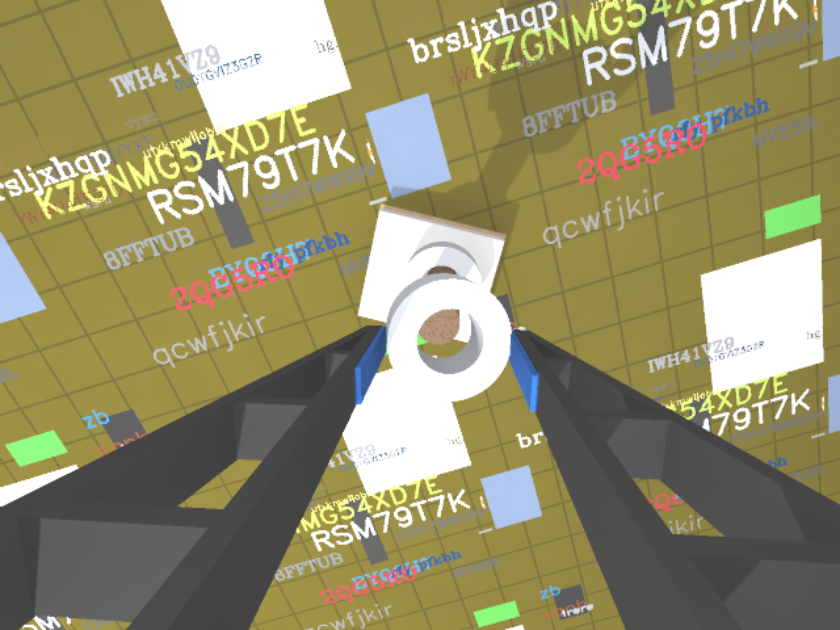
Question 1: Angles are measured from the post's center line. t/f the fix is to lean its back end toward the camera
false
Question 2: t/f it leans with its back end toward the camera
true
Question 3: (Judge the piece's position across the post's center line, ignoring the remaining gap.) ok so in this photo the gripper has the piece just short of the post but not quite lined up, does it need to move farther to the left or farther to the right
farther to the left
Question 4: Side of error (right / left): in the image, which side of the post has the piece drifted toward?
Right
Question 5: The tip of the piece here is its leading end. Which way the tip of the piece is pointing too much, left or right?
It points too much to the left.
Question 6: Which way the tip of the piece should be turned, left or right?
It should be turned to the right.
